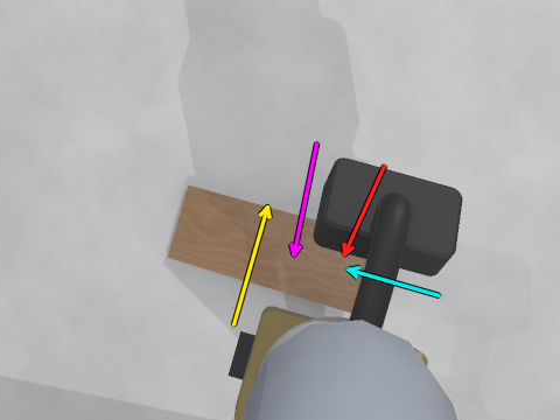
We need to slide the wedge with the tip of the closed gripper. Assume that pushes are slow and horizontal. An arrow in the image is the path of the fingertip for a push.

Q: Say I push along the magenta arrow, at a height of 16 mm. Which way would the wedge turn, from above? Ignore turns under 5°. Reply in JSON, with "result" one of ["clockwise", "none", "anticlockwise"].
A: {"result": "none"}
